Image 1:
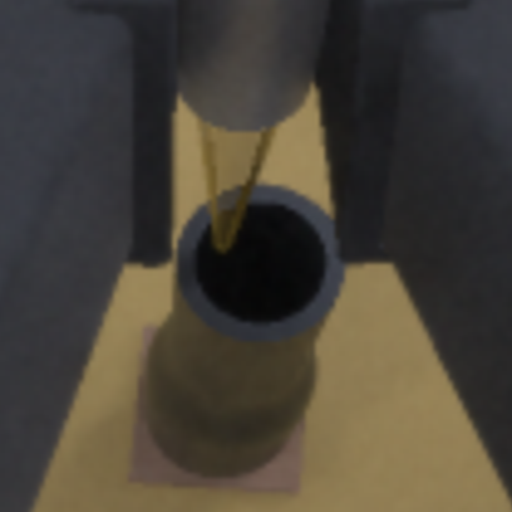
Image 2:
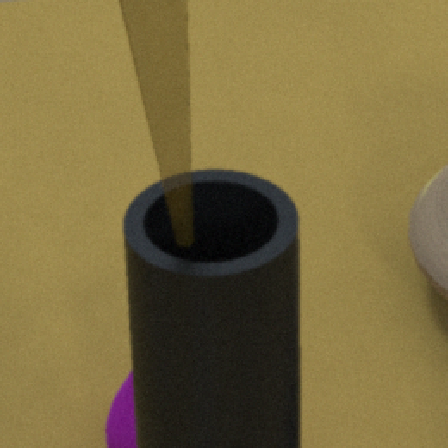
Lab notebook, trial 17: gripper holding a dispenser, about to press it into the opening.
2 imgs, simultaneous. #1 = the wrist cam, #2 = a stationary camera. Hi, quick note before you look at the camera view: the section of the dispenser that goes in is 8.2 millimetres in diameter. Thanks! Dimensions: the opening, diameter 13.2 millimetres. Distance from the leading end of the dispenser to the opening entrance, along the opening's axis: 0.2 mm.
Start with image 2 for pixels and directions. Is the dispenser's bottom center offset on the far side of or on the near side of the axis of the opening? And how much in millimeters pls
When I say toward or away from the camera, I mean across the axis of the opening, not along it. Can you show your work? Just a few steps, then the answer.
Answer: Image 2: bottom at (185, 241), opening at (211, 220)
Image 1: bottom at (222, 243), opening at (260, 262)
Let g be the gap along the axis, d the offset away from image 2's camera, and s the offset to the right in image 2
s ≈ -2.6 mm
In image 2 it looks -1.9 mm out along the axis: 0.79 g + 0.61 d = -1.9
In image 1 it looks -4.1 mm across the axis (right is positive): 0.91 d + 0.42 s = -4.1
Solving: g = 0.1 mm, d = -3.3 mm
So: near side, 3.3 mm
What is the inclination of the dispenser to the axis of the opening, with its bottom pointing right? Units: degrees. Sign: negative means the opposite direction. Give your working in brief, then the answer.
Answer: Bottom at (185, 241)
20 mm back along its center line: (162, 67)
If it were straight, that would be at (177, 67)
The difference has a component of 15.3 px left
At about 11.02 px/mm, that's 15.3 / 11.02 = 1.4 mm
Its tail end leans asin(1.4 / 20) = 4° that way, so its bottom points right
So: 4
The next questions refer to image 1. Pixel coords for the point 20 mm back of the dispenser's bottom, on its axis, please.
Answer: (231, 170)
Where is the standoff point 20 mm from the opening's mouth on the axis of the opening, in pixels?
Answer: (275, 206)
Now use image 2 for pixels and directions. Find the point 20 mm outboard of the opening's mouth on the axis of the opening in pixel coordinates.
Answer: (205, 48)
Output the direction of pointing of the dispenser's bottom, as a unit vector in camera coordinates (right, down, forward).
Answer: [0.07, 0.84, 0.54]
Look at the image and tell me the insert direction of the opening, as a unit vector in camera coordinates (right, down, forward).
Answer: [0.00, 0.84, 0.55]
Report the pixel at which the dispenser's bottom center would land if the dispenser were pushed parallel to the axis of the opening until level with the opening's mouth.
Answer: (185, 243)
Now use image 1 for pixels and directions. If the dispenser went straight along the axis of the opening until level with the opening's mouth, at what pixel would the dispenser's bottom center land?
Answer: (222, 243)
